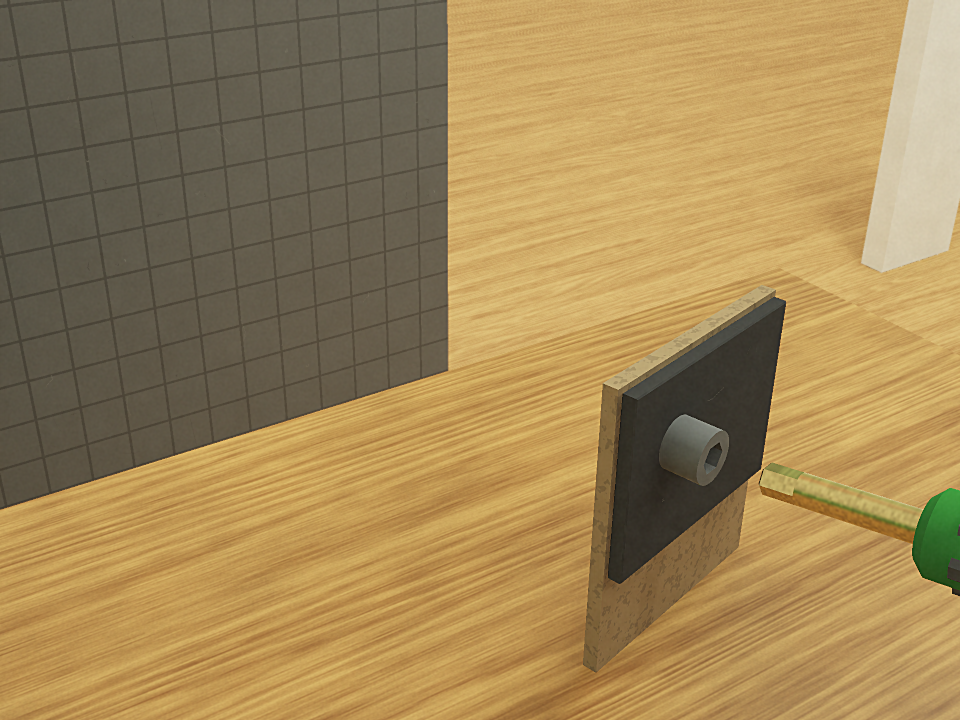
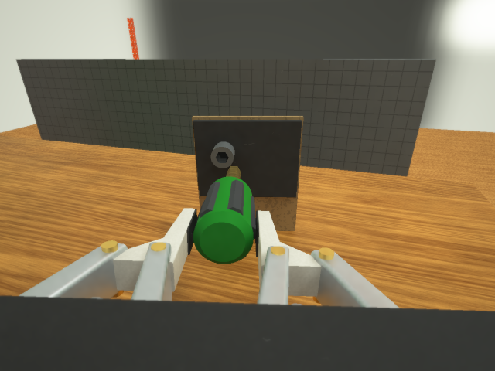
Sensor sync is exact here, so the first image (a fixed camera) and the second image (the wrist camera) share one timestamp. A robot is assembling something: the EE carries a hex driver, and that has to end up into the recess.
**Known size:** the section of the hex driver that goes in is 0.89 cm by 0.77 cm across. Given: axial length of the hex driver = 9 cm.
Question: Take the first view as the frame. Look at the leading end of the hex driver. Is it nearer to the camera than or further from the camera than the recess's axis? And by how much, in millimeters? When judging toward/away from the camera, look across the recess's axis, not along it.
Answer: 11 mm further

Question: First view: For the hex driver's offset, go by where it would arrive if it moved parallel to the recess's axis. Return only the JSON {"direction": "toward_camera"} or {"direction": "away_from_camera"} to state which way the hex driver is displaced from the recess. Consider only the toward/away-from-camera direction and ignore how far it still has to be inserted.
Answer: {"direction": "away_from_camera"}

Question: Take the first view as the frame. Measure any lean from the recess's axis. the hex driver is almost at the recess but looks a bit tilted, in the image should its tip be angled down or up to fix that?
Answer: its tip should be angled up.

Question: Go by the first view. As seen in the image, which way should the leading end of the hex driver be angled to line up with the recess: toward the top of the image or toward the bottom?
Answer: top

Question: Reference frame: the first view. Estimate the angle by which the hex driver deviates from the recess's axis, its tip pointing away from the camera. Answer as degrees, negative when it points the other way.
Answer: 1

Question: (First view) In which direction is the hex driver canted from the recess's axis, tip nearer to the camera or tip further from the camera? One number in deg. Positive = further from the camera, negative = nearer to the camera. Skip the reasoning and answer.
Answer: 1

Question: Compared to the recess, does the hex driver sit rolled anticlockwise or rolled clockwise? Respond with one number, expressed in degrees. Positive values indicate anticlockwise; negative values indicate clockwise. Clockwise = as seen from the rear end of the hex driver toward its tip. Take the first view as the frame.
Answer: -2

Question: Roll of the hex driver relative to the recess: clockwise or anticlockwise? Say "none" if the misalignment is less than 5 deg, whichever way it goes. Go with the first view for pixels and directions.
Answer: none

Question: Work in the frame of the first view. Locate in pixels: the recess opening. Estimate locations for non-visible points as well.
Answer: [713, 458]

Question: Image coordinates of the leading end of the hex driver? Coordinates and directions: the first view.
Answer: [765, 477]

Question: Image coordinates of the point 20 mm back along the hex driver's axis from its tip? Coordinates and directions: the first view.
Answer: [836, 500]

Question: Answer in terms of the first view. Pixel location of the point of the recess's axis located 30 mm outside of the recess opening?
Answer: [816, 503]

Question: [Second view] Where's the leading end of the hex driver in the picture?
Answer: [234, 171]

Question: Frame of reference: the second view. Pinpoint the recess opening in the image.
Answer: [222, 157]

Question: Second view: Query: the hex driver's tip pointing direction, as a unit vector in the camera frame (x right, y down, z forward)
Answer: [0.01, -0.34, 0.94]

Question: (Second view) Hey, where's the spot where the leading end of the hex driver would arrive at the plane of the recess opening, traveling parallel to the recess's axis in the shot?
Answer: [235, 165]

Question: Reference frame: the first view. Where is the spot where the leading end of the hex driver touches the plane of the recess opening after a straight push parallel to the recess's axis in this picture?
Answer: [728, 461]
